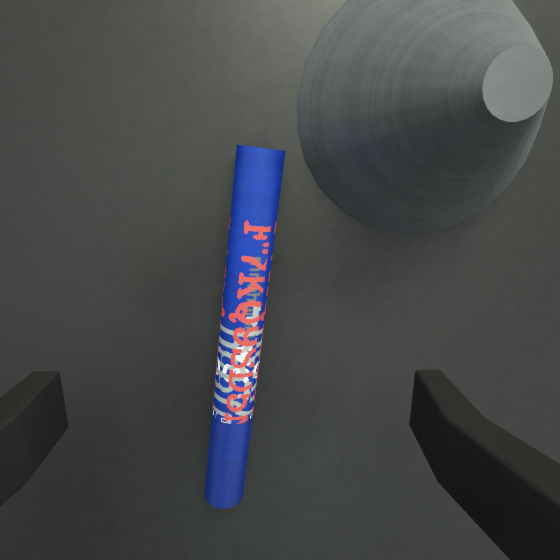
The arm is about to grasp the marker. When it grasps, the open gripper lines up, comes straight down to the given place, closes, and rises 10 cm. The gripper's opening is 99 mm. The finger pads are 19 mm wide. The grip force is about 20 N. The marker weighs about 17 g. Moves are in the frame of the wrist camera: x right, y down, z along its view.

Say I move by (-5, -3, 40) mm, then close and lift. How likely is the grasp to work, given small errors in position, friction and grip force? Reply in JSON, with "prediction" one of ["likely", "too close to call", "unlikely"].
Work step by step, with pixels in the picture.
Open fingertips: (105, 362) and (366, 362)
Their height above the table: 8 mm
Way in: clear.
The fingers overlap it by 8 mm from their tips.
Width at the pads: 17 mm
Once gripped, the pads press on it head-on.
Weight: about 17 g
Center of mass: (240, 343), 8 mm horizontally from the middle of where it's gripped
The pads can hold that.
Answer: {"prediction": "likely"}
